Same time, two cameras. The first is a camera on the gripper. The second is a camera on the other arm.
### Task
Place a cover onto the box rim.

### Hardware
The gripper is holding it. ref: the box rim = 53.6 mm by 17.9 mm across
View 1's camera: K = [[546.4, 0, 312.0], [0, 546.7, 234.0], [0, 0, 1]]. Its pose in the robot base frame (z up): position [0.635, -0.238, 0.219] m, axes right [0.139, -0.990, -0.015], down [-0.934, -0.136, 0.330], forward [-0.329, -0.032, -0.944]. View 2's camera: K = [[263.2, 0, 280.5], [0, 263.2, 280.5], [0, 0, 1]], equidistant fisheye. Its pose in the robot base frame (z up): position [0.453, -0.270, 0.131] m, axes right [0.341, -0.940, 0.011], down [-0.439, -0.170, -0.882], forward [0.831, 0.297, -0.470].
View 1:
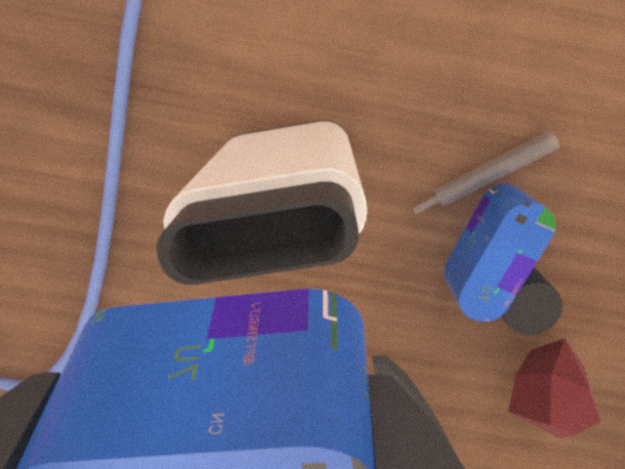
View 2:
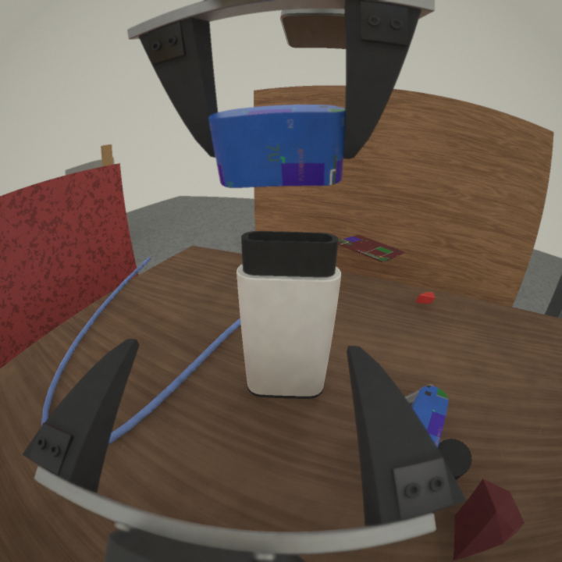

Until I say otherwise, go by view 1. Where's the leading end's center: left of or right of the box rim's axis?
left
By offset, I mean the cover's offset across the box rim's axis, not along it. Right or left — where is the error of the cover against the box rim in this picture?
Left
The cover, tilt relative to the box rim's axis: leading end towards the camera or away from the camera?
towards
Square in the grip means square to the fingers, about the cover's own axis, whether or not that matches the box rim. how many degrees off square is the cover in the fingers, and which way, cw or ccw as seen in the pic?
8° ccw
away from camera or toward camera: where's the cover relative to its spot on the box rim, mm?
away from camera, 9 mm
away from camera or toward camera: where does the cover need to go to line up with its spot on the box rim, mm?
toward camera, 9 mm
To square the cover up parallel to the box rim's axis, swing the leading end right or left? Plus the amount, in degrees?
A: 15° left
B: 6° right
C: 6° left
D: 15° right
B
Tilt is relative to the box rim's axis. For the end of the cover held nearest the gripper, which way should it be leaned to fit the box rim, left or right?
left
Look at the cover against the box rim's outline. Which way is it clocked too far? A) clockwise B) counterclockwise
A
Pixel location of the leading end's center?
[222, 337]
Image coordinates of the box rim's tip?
[256, 243]
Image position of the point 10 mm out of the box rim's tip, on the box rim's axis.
[252, 257]
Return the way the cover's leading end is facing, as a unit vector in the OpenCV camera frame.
[0.02, -0.61, 0.79]
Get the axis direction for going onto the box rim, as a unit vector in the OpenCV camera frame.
[0.02, -0.33, 0.94]
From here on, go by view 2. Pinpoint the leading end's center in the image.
[280, 176]
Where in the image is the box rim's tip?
[289, 236]
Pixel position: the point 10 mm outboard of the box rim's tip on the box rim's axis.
[290, 218]
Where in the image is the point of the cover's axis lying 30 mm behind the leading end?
[276, 116]
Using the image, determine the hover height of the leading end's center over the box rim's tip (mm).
33 mm
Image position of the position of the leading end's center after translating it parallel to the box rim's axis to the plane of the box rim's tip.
[279, 240]
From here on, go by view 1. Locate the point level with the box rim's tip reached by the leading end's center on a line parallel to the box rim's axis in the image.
[243, 273]
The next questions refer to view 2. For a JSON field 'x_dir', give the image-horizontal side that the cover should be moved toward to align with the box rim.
right
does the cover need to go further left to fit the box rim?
no
